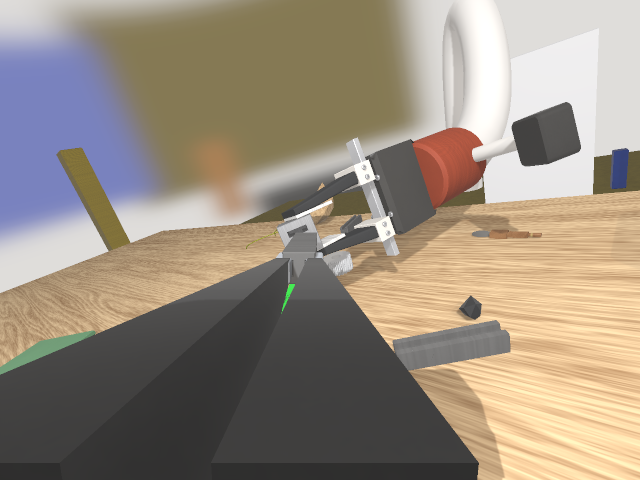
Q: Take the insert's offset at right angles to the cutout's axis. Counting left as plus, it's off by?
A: -4 mm
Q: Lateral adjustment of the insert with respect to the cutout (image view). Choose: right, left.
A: Left
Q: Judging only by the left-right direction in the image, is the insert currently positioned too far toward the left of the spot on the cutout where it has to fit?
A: No
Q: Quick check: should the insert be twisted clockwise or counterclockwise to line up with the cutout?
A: counterclockwise
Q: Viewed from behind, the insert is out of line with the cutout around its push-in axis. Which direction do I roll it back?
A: Counterclockwise
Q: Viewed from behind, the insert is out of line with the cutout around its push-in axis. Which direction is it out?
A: Clockwise
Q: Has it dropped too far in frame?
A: Yes
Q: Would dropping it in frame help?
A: No
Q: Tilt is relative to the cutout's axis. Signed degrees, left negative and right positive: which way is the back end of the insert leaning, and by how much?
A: -6°
